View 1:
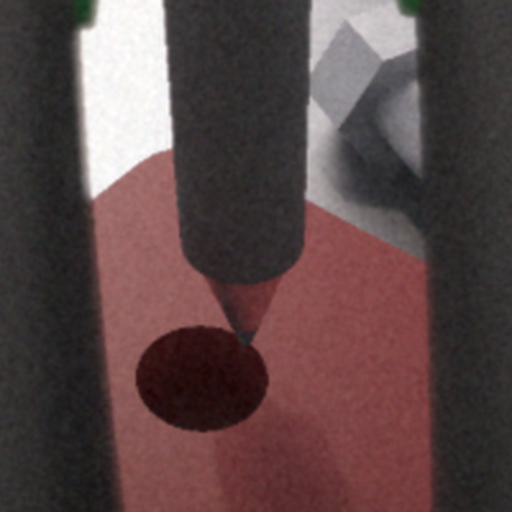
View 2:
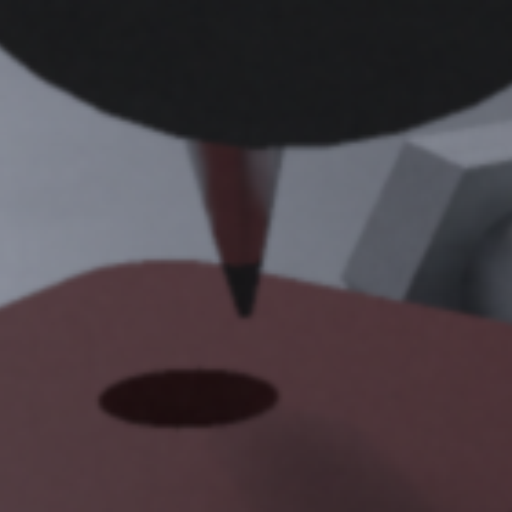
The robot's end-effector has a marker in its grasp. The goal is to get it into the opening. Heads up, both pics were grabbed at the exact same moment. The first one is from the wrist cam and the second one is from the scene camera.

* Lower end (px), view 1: (245, 342)
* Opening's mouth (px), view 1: (201, 377)
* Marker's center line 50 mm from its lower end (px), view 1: (238, 93)
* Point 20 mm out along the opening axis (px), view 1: (200, 310)
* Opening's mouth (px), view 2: (188, 398)
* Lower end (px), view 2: (245, 315)
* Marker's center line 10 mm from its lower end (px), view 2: (240, 222)
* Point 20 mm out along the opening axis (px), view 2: (184, 214)
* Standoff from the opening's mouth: 8.2 mm
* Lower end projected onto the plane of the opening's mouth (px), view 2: (246, 390)
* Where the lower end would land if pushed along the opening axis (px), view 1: (244, 367)

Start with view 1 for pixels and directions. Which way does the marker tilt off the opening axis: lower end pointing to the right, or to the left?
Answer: Right

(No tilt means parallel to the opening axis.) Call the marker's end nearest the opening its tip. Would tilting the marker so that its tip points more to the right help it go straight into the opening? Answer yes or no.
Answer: no

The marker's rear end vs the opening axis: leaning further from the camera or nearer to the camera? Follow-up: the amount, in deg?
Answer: Further, 4 degrees

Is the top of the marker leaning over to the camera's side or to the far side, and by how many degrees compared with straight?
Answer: To the far side, 4 degrees.

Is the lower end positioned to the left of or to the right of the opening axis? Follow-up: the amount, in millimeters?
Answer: Right, 6.1 mm

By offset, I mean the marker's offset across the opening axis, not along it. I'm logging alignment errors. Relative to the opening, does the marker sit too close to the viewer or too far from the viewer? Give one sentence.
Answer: It sits too far from the viewer.
